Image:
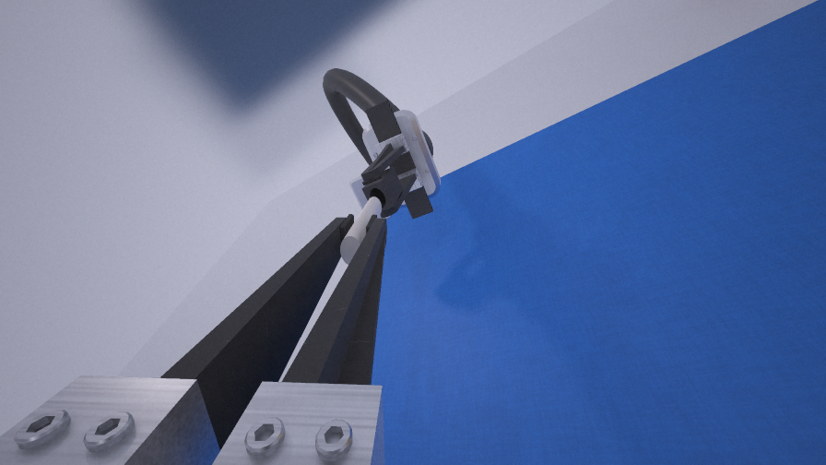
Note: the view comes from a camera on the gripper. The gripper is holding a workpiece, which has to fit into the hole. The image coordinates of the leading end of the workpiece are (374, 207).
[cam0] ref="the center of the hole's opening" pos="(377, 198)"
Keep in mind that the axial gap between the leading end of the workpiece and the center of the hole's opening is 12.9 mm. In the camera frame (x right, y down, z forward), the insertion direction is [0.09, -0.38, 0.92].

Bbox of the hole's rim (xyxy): [369, 188, 385, 208]
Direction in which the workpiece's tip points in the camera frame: [0.03, -0.36, 0.93]
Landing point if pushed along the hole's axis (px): (378, 201)

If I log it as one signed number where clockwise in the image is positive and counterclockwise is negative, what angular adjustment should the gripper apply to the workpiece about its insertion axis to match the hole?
-23°

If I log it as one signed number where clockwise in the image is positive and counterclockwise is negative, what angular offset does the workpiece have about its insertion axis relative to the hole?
23°

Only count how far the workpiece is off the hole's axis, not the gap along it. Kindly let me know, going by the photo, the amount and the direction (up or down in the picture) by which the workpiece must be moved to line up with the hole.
Up, 1.7 mm

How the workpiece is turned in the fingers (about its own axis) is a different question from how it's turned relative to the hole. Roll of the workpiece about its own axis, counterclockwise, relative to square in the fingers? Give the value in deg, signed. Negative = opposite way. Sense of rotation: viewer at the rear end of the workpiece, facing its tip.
0

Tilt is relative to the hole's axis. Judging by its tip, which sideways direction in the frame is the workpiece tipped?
Left

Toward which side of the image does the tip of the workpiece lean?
Left

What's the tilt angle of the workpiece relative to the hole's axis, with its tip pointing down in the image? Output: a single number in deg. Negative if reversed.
+1
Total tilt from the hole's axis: 4 degrees
